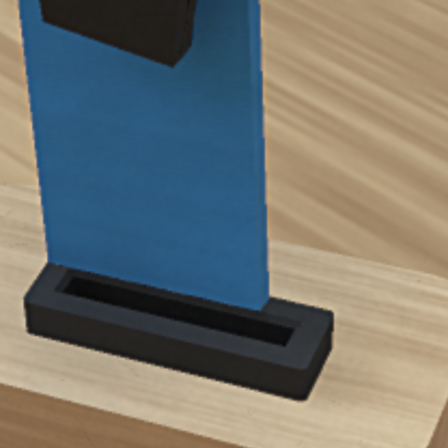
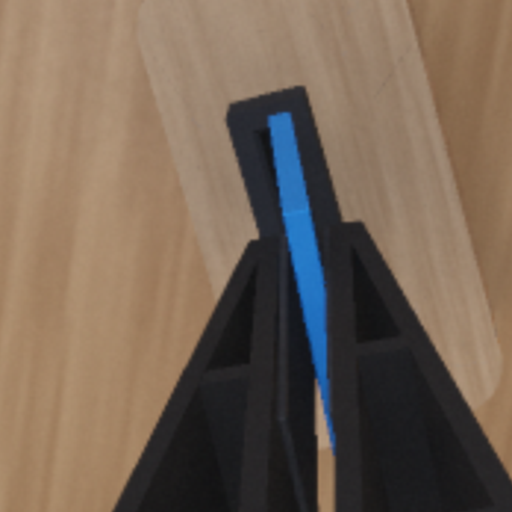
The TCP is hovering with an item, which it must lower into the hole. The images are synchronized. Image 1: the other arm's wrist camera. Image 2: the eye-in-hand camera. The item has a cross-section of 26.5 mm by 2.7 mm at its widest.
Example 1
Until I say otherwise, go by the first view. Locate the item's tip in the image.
[156, 281]
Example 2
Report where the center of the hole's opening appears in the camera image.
[176, 306]
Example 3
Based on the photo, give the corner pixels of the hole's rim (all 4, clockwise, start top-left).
[72, 271], [295, 324], [285, 342], [61, 288]
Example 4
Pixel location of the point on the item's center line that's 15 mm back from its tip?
[147, 166]
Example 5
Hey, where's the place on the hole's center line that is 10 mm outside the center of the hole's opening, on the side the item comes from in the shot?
[173, 237]
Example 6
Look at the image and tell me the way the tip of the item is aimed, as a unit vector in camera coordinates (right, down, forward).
[0.08, 0.80, 0.60]
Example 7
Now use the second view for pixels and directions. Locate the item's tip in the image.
[300, 216]
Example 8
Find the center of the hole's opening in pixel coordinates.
[300, 232]
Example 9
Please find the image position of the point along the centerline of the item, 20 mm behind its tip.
[308, 263]
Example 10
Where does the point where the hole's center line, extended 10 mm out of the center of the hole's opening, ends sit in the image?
[297, 261]
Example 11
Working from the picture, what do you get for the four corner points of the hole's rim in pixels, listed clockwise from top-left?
[258, 135], [283, 128], [340, 327], [316, 333]
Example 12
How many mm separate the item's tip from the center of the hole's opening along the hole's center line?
2.2 mm
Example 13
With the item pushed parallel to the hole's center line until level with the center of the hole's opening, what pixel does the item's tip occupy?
[300, 210]
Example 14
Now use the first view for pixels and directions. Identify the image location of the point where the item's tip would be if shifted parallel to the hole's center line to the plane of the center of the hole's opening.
[157, 296]
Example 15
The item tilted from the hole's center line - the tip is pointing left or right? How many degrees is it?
1.1° right
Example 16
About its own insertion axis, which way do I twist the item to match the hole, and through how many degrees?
Counterclockwise, through 4.0 degrees.
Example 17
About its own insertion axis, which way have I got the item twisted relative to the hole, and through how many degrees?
Clockwise, through 4.0 degrees.
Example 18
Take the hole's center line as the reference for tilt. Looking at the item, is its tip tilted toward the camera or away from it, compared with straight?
toward
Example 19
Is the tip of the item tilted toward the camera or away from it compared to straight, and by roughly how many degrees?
Toward the camera, 6.6°
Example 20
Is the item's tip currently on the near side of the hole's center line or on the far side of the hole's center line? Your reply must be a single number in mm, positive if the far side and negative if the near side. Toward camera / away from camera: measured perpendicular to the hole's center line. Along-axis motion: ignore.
1.9
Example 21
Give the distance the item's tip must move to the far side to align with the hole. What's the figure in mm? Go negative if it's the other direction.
-1.9
